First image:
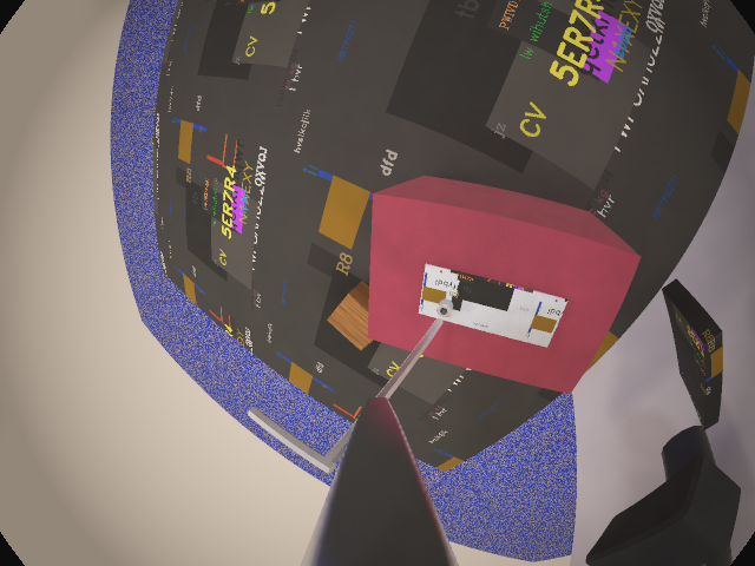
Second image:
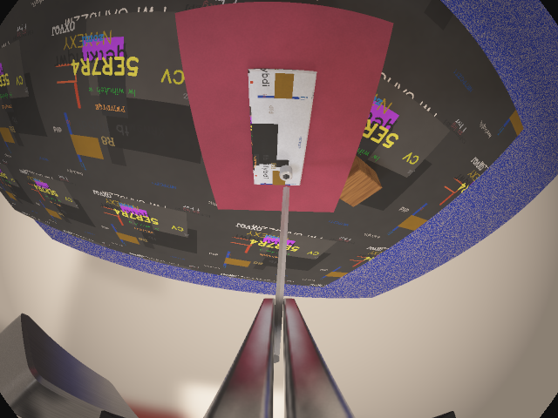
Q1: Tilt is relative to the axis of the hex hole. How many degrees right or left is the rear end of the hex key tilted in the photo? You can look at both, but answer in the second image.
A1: 4° left.
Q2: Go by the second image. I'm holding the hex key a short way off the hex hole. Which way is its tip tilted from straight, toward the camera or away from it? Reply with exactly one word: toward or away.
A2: toward
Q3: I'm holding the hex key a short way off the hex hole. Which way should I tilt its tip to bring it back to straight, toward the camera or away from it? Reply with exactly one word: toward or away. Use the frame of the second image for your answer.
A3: away
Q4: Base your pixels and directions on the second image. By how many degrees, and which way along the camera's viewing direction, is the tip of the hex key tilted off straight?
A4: 6° toward the camera
